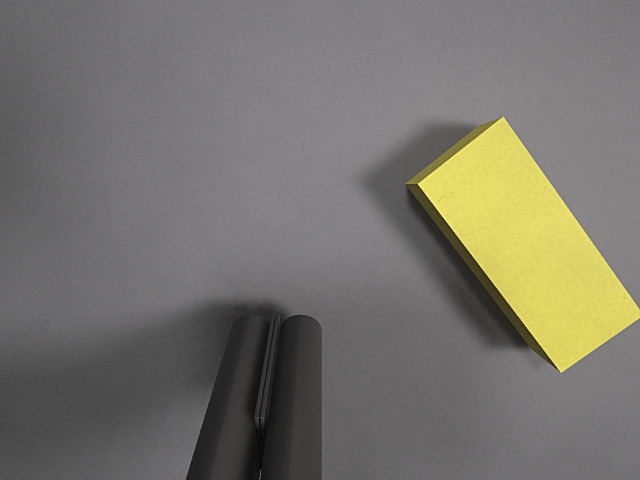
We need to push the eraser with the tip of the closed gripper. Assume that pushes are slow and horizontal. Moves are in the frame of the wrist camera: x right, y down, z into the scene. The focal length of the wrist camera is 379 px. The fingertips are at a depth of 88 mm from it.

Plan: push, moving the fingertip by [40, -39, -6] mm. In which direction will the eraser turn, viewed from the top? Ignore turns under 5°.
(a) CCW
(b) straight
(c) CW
c
